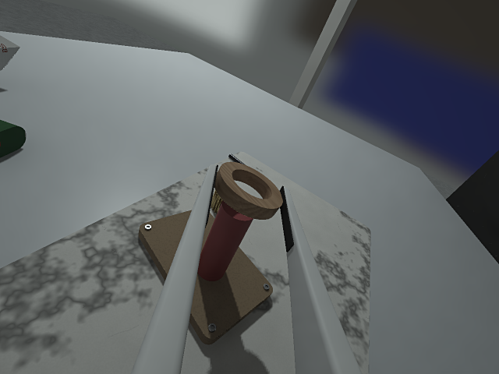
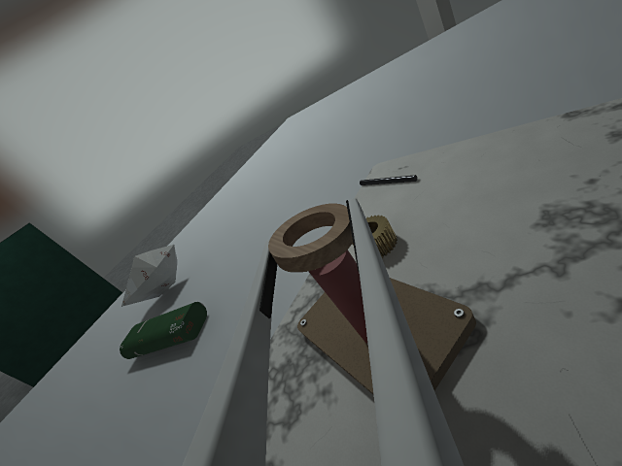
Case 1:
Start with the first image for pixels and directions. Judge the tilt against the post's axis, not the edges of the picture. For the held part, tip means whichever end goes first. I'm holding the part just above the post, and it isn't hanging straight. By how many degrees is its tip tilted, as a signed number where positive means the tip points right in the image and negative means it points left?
-7°

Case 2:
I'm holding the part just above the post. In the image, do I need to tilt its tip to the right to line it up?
Yes

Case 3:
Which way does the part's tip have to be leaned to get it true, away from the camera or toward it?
Away
